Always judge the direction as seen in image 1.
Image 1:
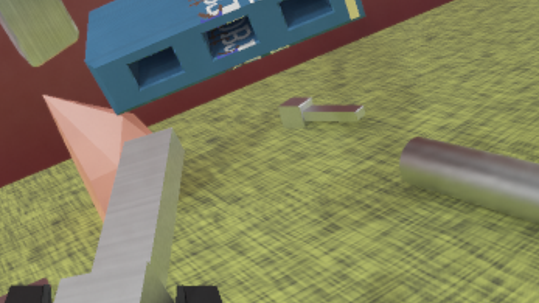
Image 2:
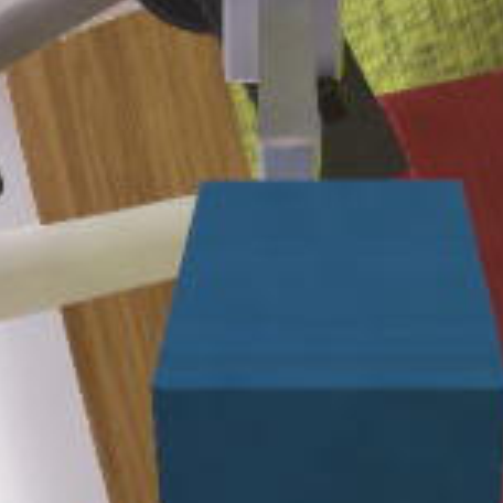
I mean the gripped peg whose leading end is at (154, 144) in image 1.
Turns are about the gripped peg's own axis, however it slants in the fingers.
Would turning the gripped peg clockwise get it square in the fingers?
Yes
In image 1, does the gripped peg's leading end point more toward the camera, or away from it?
Away
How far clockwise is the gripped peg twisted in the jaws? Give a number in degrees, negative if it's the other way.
-27.2
